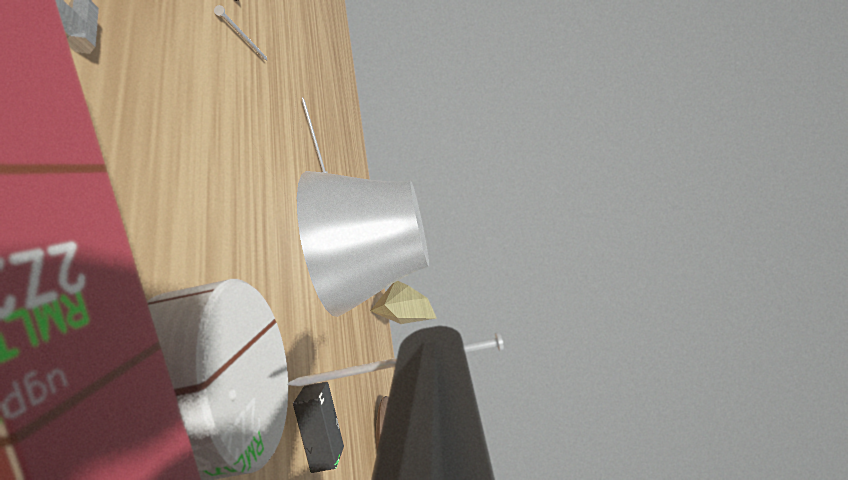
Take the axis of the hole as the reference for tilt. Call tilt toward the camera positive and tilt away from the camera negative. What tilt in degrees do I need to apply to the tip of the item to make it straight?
-5.5°

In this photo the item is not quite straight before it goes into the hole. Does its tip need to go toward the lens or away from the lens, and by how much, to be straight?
Away from the lens, 5.5°
